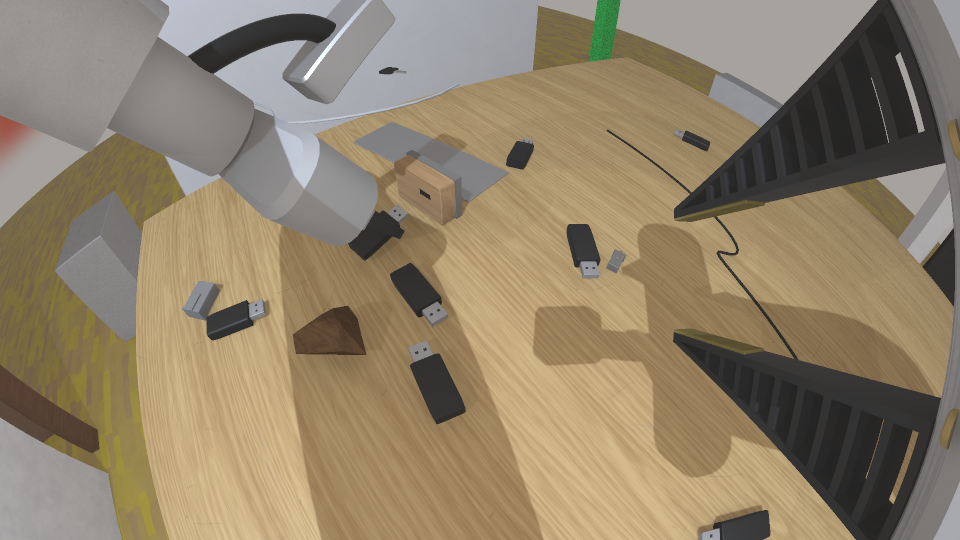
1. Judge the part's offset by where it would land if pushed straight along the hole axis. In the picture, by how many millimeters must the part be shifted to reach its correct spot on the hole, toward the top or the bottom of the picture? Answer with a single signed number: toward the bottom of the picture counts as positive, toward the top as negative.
-1.3 mm

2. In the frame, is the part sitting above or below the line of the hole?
Below

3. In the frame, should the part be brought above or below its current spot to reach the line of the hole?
Above

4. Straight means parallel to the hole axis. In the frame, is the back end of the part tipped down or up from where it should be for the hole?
down

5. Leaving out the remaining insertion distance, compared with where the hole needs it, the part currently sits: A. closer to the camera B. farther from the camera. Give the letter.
B

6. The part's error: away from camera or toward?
Away from the camera.
